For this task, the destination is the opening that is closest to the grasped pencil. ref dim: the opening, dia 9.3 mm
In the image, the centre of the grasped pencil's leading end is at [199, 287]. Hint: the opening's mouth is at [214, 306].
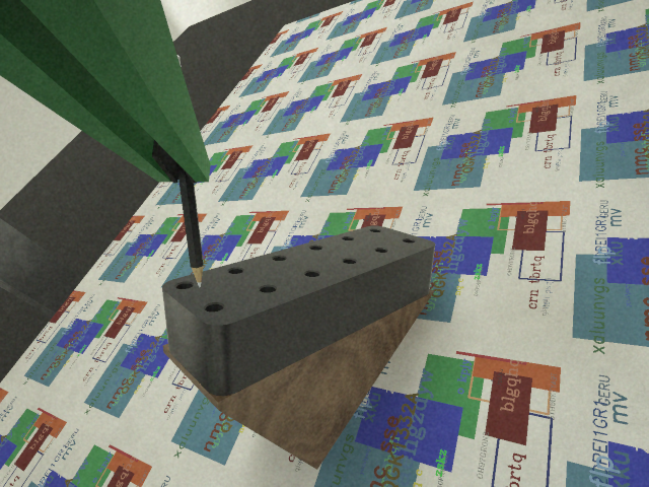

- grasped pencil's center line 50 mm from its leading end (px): [187, 193]
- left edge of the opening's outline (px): [205, 307]
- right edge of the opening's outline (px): [222, 306]
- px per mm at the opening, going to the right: 1.9
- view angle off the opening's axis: 62 degrees
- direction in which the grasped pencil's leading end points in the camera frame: [0.00, 0.93, 0.37]
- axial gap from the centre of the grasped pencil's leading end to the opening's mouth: 1.3 cm
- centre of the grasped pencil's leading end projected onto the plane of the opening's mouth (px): [201, 309]
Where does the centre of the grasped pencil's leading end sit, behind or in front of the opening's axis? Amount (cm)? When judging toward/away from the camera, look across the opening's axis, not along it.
in front, 0.2 cm
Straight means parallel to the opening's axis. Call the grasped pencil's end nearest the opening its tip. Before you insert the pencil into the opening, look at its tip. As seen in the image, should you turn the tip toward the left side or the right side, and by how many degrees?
The left side, 2 degrees
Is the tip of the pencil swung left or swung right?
It's swung right.
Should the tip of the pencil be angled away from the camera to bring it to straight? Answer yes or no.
no
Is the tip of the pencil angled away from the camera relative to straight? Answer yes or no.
yes
